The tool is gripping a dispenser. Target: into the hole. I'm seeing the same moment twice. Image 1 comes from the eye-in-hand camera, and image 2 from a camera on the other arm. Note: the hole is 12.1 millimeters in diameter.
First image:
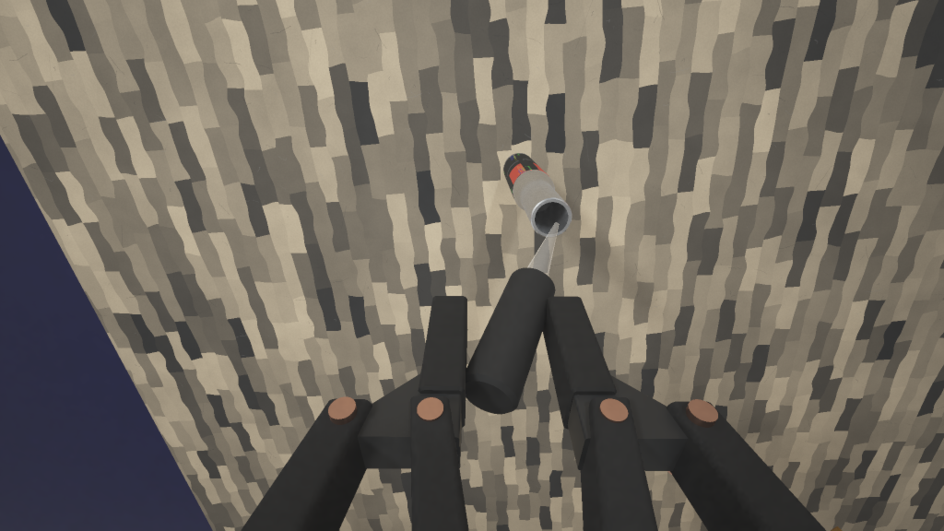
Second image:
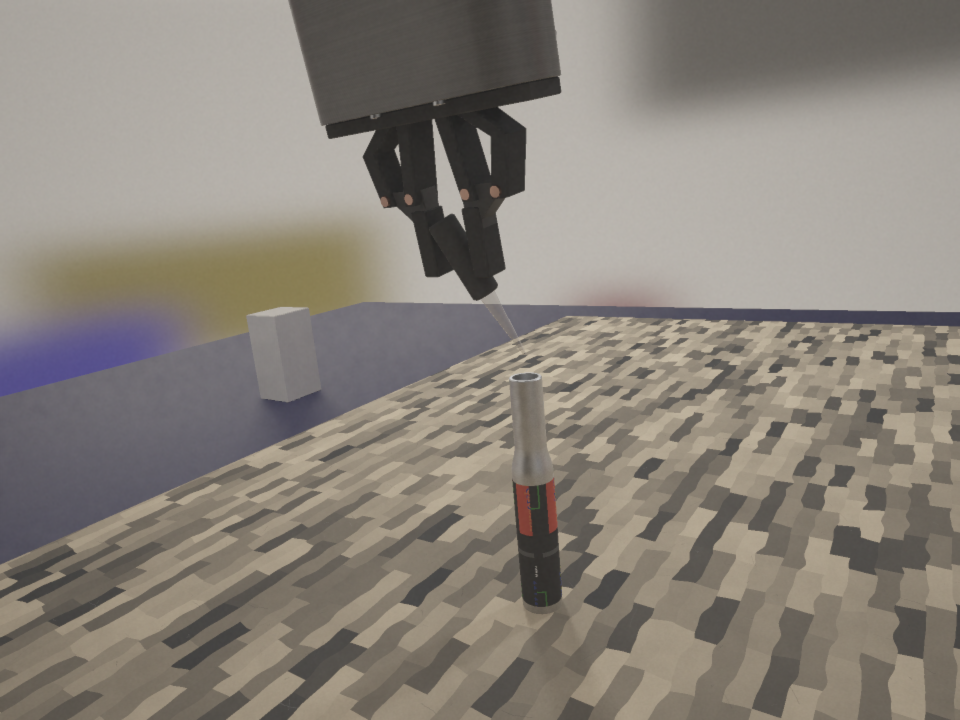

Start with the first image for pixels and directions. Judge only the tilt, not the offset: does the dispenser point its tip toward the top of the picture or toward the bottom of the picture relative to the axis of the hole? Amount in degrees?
16° up
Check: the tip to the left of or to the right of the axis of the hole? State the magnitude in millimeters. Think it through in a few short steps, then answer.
Tip at (556, 224), hole at (551, 218)
Gap along the axis ≈ 10.5 mm
Pushed straight in, it lands at (551, 215)
Its miss has a component of 0.7 px to the left
Scale that way ≈ 2.77 px/mm
Offset = 0.7 / 2.77 = 0.3 mm
Final answer: 0.3 mm left
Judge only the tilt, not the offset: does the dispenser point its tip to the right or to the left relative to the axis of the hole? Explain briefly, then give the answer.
Tip at (556, 224)
50 mm back along its center line: (513, 332)
If it were straight, that would be at (602, 291)
The difference has a component of 78.8 px to the left
At about 4.38 px/mm, that's 78.8 / 4.38 = 18.0 mm
Its rear end leans asin(18.0 / 50) = 21° that way, so its tip points to the right
Final answer: right
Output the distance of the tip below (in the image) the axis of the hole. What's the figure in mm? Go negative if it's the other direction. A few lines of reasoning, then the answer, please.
Tip at (556, 224), hole at (551, 218)
Gap along the axis ≈ 10.5 mm
Pushed straight in, it lands at (551, 215)
Its miss has a component of 2.7 px toward the top of the picture
Scale that way ≈ 2.7 px/mm
Offset = 2.7 / 2.7 = 1.0 mm
Final answer: -1.0
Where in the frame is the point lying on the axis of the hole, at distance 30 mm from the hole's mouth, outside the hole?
(570, 247)
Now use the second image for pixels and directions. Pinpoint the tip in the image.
(524, 353)
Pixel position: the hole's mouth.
(525, 376)
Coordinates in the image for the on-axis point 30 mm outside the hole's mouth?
(520, 311)
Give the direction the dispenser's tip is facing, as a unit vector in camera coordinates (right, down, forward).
[0.53, 0.82, 0.20]
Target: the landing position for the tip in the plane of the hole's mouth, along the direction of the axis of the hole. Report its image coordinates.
(526, 376)
